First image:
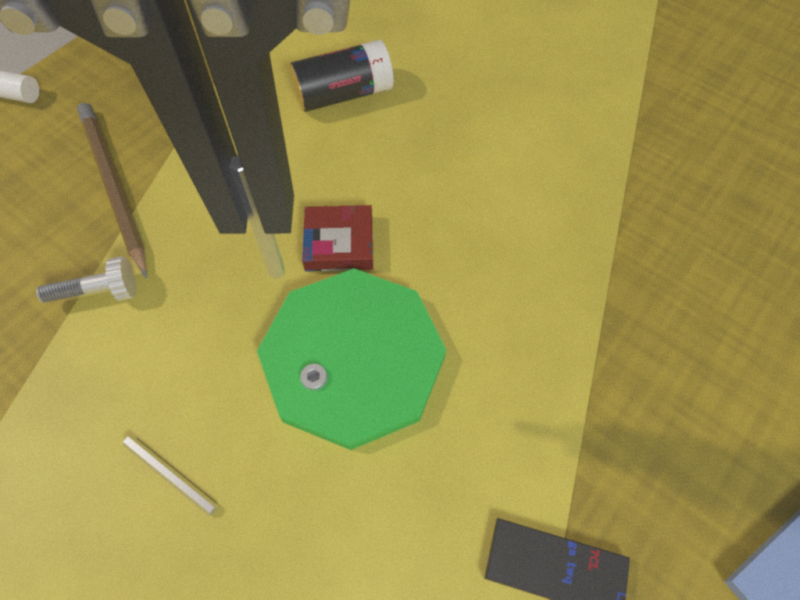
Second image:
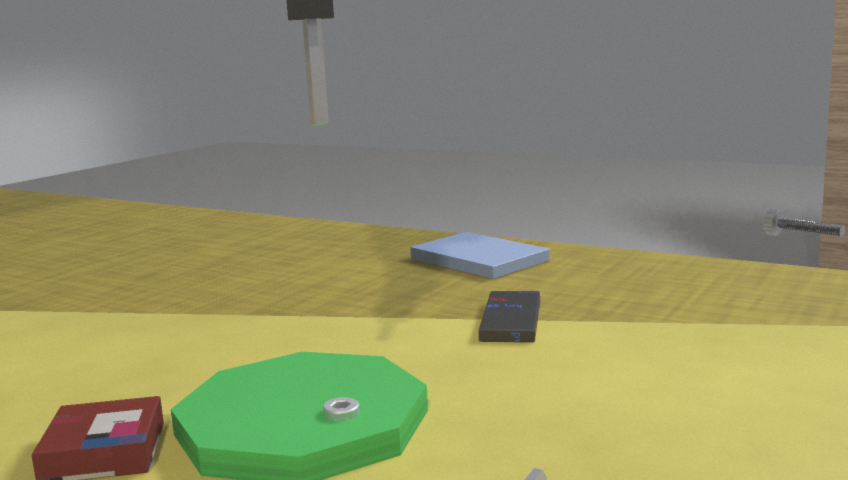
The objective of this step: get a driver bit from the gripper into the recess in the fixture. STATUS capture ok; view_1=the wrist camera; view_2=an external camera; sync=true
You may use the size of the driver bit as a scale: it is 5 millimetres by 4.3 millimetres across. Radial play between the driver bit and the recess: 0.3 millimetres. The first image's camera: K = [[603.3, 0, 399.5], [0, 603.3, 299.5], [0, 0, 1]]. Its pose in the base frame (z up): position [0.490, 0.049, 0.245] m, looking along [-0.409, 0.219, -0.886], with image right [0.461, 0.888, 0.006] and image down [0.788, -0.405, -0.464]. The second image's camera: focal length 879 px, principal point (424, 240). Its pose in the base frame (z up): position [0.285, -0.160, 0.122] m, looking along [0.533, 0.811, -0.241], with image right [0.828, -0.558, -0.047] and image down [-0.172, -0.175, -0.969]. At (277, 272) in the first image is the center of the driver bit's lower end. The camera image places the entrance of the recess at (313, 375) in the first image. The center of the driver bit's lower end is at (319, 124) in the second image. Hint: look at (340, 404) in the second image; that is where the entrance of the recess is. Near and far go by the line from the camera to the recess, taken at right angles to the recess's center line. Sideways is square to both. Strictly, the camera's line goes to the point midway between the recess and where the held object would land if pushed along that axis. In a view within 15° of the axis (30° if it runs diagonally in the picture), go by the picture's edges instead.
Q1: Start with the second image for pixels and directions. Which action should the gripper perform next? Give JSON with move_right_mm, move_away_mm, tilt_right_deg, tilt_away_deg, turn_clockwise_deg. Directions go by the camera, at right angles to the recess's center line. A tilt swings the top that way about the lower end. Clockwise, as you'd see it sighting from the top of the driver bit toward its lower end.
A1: {"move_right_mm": 0.0, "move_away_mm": 0.3, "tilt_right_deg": 0, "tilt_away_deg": 0, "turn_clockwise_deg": 0}
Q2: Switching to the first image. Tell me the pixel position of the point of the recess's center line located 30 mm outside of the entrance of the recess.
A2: (303, 346)
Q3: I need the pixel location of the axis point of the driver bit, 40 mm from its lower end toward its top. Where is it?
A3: (247, 183)
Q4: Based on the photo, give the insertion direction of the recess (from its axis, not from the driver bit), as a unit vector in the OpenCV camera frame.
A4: [-0.01, 0.46, 0.89]
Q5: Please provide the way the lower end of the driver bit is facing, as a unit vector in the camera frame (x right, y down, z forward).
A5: [-0.01, 0.46, 0.89]
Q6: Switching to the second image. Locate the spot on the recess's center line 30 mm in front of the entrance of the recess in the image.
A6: (333, 309)
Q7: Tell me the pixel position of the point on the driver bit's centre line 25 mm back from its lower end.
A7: (312, 31)
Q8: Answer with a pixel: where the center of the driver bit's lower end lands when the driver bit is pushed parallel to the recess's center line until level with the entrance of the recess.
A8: (340, 404)
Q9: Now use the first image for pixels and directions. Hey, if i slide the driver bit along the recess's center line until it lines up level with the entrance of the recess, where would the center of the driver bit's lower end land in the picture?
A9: (312, 375)
